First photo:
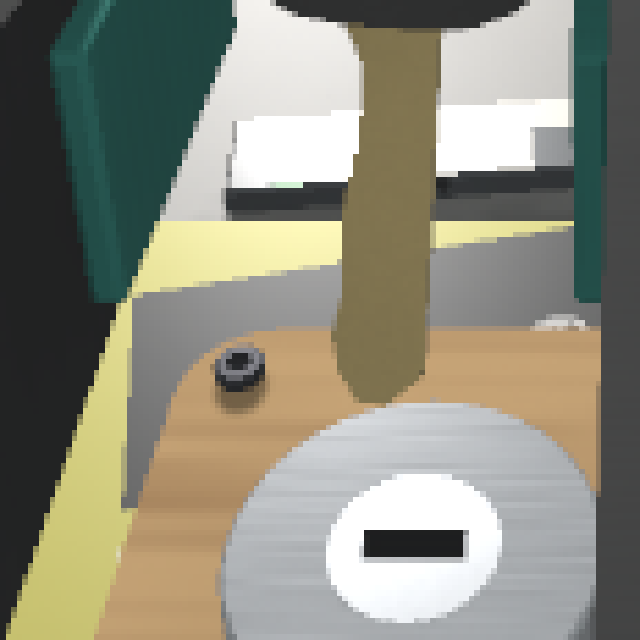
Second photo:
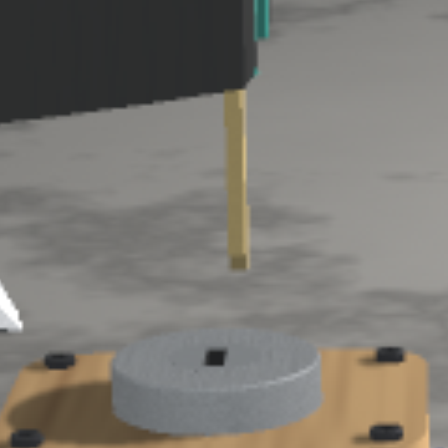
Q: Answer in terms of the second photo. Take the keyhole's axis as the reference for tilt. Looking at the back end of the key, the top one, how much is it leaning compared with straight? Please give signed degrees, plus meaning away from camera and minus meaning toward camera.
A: -5°

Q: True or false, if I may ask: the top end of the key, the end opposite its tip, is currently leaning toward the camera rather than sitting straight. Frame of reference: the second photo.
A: True

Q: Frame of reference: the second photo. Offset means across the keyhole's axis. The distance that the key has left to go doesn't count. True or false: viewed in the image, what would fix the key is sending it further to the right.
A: False

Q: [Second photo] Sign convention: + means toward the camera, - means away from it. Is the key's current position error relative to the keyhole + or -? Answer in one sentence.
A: The error is -.

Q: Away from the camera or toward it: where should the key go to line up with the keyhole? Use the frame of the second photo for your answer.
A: Toward it
